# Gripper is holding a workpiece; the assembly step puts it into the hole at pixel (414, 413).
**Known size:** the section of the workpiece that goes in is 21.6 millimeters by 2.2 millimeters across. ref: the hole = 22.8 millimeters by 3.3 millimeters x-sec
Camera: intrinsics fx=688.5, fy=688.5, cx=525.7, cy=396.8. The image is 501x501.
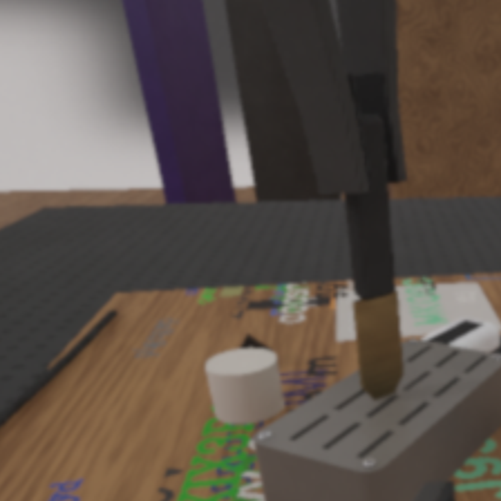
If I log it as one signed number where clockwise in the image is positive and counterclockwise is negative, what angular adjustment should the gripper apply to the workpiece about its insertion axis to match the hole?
-20°
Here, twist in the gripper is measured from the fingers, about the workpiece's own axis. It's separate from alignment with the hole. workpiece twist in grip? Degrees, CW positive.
+20°
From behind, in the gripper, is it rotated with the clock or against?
with
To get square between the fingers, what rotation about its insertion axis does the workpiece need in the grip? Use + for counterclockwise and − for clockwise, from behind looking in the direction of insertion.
20°
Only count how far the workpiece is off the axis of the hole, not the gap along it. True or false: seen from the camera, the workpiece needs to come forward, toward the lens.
True
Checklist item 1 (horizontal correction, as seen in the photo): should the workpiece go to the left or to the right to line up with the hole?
Right
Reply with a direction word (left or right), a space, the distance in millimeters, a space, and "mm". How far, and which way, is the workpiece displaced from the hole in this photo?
left 12.5 mm
